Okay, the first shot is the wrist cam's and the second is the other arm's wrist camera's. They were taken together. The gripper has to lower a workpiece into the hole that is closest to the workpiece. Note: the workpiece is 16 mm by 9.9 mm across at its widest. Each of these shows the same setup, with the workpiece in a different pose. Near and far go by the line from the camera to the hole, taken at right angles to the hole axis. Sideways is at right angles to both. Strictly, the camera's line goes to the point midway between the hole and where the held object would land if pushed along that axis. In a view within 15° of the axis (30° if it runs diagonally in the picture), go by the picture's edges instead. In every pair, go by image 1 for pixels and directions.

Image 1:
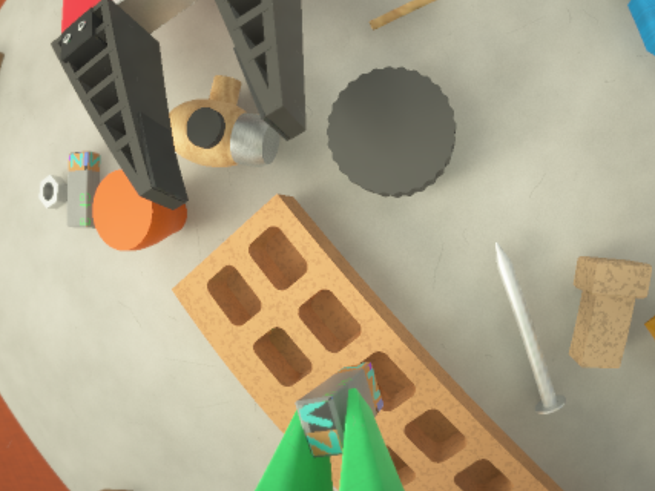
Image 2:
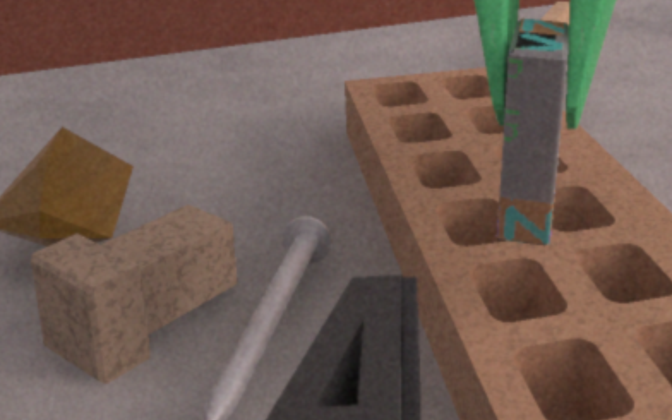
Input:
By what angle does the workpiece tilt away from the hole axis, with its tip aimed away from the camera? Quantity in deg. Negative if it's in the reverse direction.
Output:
2

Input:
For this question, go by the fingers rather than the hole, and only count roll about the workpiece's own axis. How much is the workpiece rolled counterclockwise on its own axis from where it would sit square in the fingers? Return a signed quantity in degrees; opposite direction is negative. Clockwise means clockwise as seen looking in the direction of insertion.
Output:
0

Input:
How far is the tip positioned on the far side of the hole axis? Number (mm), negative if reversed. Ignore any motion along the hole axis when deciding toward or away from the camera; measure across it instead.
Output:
-3.7

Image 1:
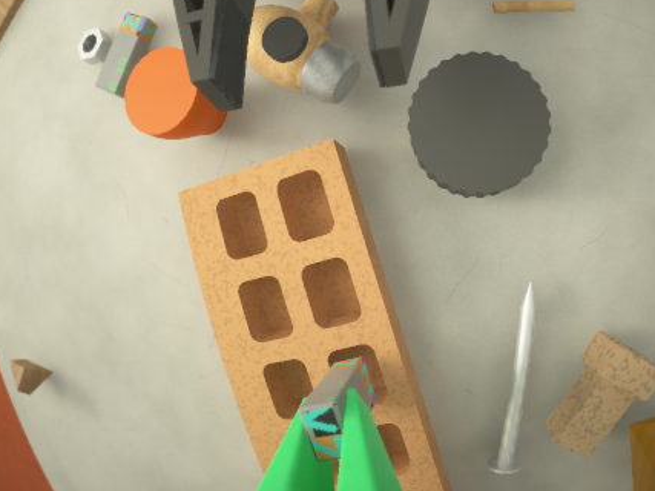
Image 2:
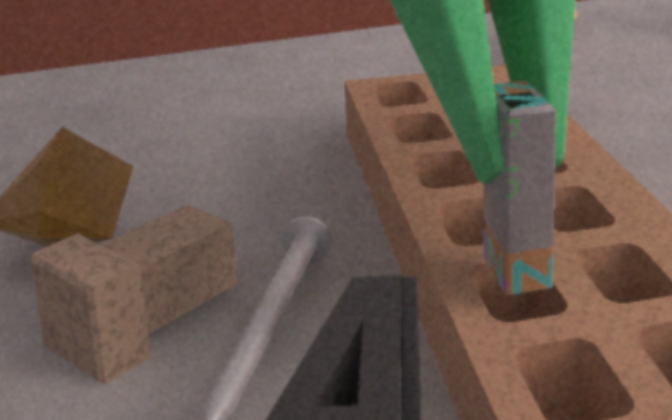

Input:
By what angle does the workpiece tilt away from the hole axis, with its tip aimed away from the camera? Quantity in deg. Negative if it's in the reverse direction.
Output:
0

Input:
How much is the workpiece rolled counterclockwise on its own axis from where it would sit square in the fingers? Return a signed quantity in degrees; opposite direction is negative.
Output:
0

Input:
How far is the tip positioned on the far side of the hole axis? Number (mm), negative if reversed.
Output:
0.0

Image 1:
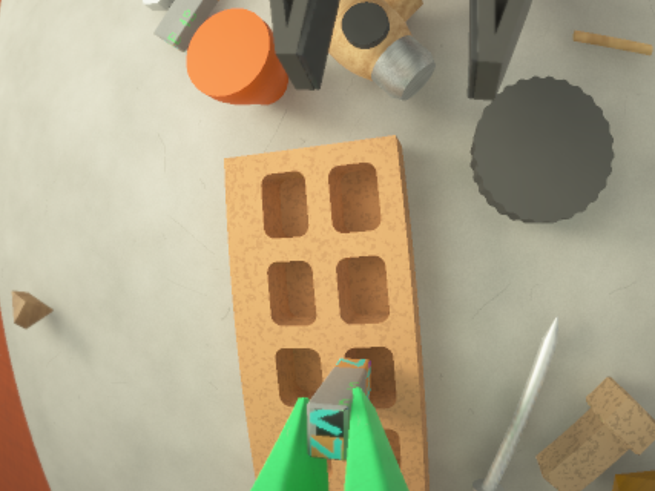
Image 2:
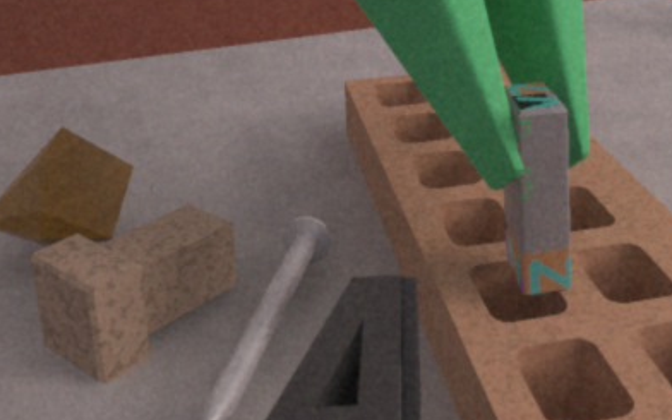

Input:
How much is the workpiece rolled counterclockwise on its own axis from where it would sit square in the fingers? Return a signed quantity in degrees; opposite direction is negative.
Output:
-17

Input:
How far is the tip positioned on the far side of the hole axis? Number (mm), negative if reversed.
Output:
2.1

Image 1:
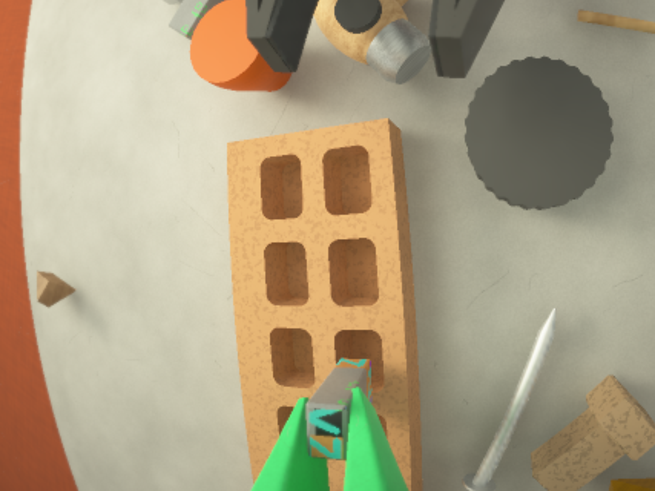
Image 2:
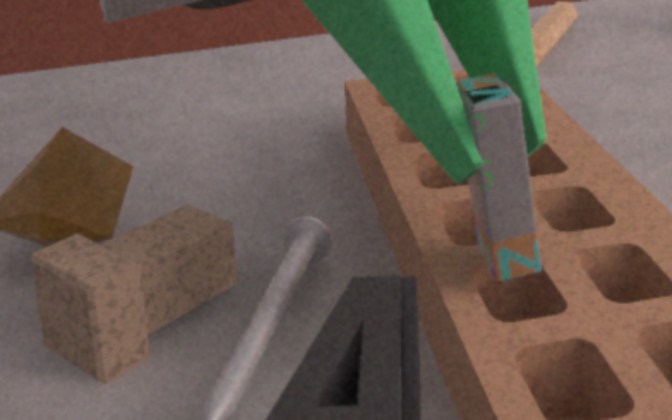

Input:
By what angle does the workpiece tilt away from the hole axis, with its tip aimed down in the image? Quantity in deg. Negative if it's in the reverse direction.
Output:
0

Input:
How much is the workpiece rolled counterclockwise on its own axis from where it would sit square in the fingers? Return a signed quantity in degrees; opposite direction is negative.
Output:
-16

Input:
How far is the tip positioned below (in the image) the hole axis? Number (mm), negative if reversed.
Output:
5.7

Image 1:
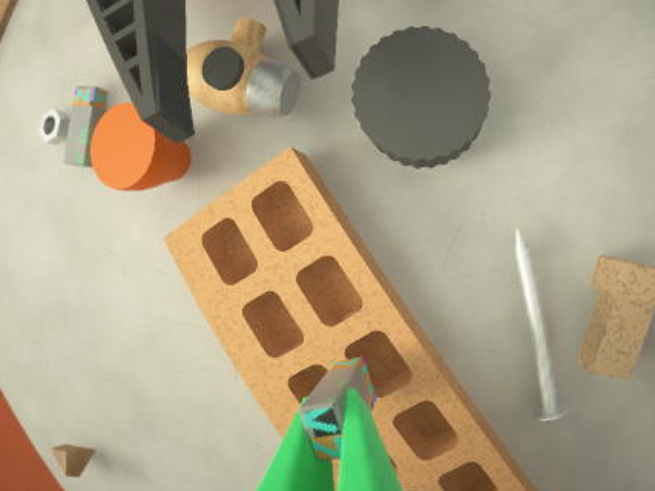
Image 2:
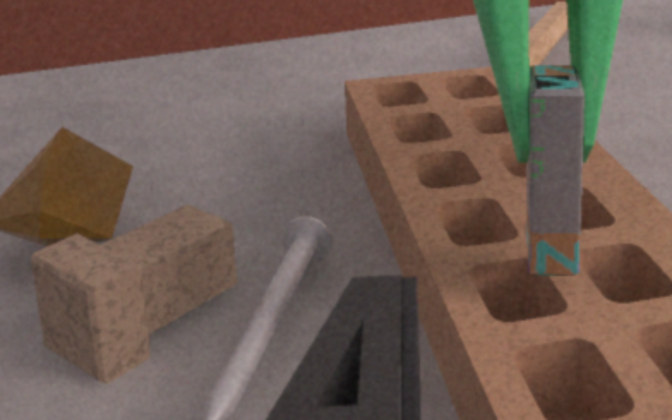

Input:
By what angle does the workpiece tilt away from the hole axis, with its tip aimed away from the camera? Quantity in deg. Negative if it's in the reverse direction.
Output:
0

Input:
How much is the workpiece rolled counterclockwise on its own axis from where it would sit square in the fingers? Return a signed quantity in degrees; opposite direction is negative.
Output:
0

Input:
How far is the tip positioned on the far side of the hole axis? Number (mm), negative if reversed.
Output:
6.0
